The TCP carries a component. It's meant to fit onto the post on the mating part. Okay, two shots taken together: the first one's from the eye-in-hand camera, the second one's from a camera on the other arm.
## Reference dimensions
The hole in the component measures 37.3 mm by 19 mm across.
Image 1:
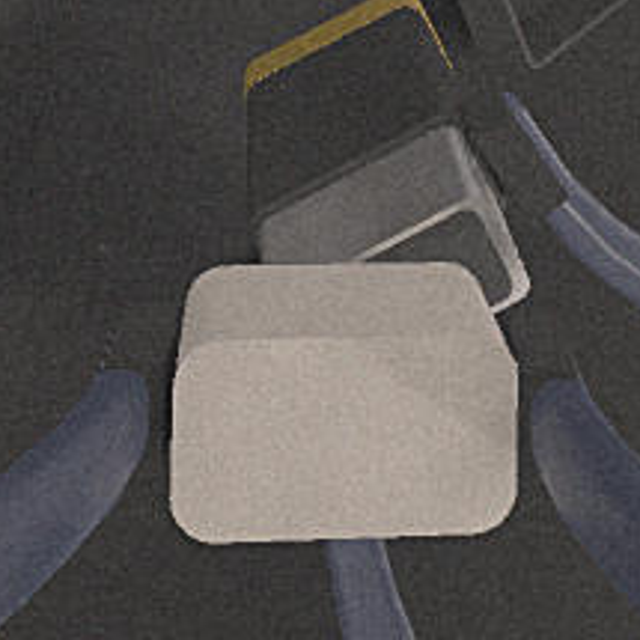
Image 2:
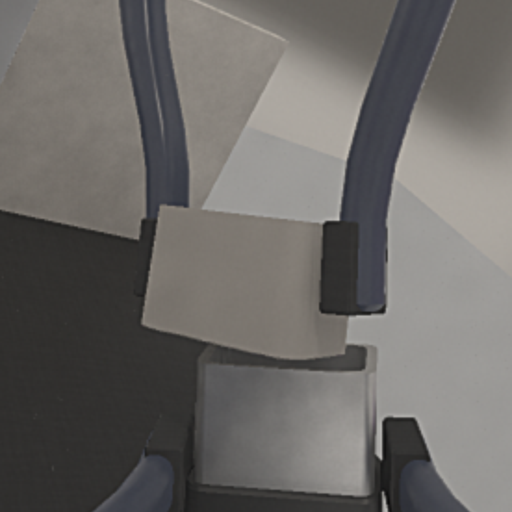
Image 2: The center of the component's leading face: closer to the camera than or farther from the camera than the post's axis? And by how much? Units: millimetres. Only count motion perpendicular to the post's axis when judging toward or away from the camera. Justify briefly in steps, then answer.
Image 2: leading end at (240, 338), post at (290, 353)
Image 1: leading end at (334, 348), post at (397, 300)
Let g be the gap along the axis, d the offset away from image 2's camera, and s the offset to the right in image 2
s ≈ -10.4 mm
In image 2 it looks 2.8 mm out along the axis: 0.95 g + 0.32 d + 0.01 s = 2.8
In image 1 it looks 4.0 mm out along the axis: 0.54 g - 0.77 d - 0.34 s = 4.0
Solving: g = 2.6 mm, d = 1.2 mm
Answer: 1.2 mm farther
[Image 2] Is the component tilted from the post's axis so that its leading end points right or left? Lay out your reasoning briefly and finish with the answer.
Leading end at (240, 338)
20 mm back along its center line: (253, 240)
If it were straight, that would be at (243, 241)
The difference has a component of 9.3 px right
At about 4.71 px/mm, that's 9.3 / 4.71 = 2.0 mm
Its back end leans asin(2.0 / 20) = 6° that way, so its leading end points left
Answer: left
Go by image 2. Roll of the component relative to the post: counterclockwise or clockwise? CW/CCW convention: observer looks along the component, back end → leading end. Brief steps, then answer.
Across its leading end, its midline runs from (168, 322) to (324, 357)
Matched to the post, that would run from (144, 325) to (339, 352)
So it's rolled about 29° clockwise
Answer: clockwise
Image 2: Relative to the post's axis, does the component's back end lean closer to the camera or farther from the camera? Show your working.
Leading end at (240, 338)
20 mm back along its center line: (253, 240)
If it were straight, that would be at (243, 241)
The difference has a component of 3.1 px farther from the camera
At about 0.93 px/mm, that's 3.1 / 0.93 = 3.3 mm
Its back end leans asin(3.3 / 20) = 9° that way, so its leading end points closer to the camera
Answer: farther
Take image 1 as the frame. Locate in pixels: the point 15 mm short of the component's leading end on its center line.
(341, 398)
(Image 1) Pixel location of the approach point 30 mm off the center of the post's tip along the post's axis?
(428, 444)
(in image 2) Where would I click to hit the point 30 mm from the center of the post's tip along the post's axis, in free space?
(294, 208)
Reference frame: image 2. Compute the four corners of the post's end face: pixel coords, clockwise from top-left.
(214, 335), (378, 345), (376, 374), (194, 363)
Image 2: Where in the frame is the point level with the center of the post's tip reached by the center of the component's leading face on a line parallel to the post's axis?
(240, 351)
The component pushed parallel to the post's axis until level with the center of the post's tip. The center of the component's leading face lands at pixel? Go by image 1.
(333, 337)
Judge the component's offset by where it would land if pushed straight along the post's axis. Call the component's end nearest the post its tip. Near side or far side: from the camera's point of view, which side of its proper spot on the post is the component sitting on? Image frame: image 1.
Far side
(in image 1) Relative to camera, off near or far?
Far
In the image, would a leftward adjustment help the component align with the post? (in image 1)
No
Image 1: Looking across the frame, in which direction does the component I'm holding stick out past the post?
To the left.
